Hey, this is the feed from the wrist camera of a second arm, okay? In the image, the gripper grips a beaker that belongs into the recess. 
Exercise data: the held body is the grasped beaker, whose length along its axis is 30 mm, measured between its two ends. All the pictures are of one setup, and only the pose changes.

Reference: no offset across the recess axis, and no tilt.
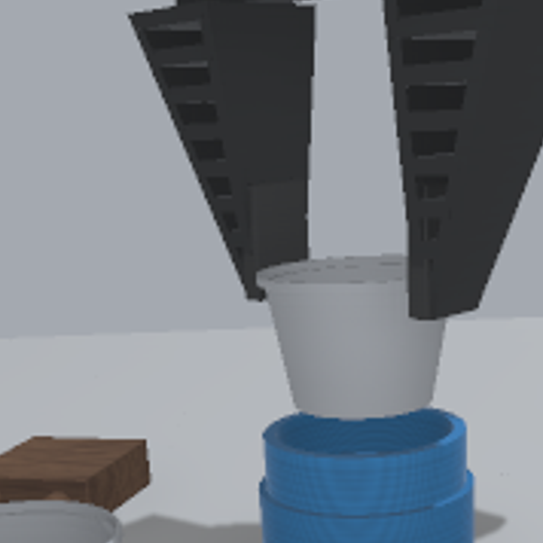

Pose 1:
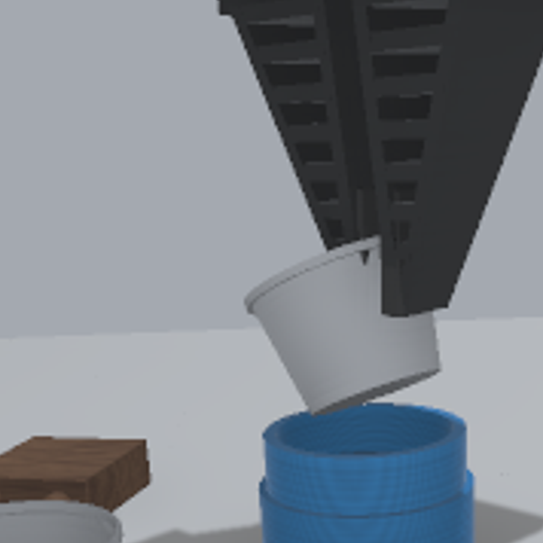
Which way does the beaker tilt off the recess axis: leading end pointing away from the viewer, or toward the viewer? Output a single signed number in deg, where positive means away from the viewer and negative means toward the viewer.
-19
